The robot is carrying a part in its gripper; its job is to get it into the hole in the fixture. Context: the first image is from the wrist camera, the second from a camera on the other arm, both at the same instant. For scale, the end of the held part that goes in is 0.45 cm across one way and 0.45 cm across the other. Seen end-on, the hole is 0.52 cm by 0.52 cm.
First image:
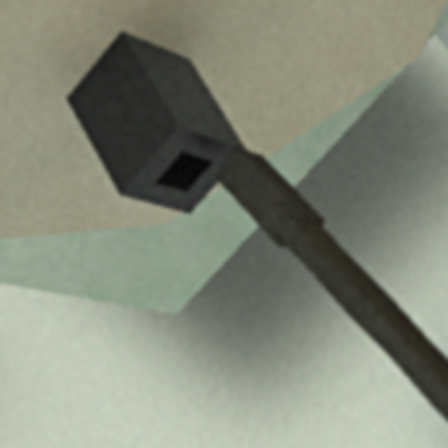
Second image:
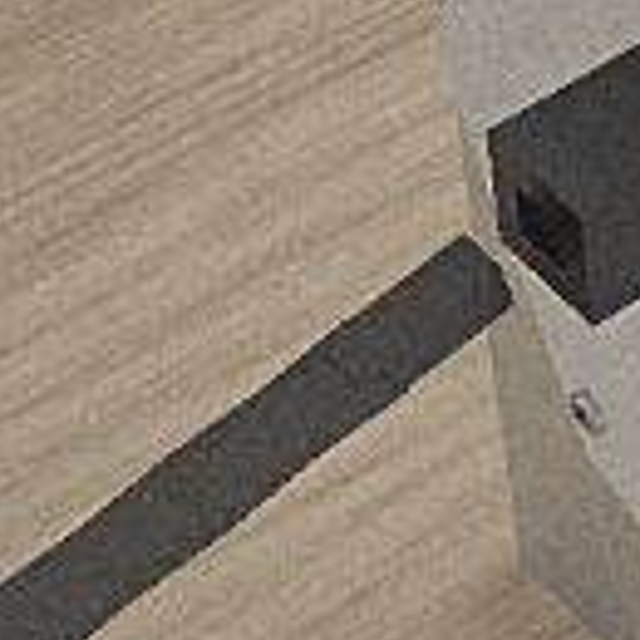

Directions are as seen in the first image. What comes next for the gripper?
Swing the part's rear end 8.8 degrees left and 5.3 degrees to the far side, pivoting on its tip. Shift the part 5.7 mm left. Then guide it straight in.

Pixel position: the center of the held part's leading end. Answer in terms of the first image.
(238, 165)

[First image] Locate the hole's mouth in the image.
(184, 172)

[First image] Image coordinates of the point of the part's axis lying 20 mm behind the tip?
(336, 269)

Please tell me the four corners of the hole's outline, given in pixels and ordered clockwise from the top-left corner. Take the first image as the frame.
(182, 151), (214, 162), (187, 192), (154, 183)

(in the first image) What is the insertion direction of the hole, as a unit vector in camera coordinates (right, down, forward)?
[-0.52, -0.75, 0.40]

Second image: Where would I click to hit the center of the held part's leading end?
(490, 268)

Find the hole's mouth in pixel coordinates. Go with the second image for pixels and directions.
(539, 230)

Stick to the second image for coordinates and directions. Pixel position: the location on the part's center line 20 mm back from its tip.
(267, 439)

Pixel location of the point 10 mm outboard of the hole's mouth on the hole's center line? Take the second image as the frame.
(422, 299)

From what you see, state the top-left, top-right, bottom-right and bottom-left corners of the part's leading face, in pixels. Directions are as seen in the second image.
(463, 231), (502, 267), (516, 304), (479, 268)

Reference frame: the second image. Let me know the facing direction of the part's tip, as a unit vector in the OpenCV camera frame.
[0.75, -0.61, 0.26]

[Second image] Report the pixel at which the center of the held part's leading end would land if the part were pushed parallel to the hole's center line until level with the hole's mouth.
(518, 251)

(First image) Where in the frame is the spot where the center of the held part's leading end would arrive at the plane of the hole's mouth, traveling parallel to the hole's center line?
(229, 150)
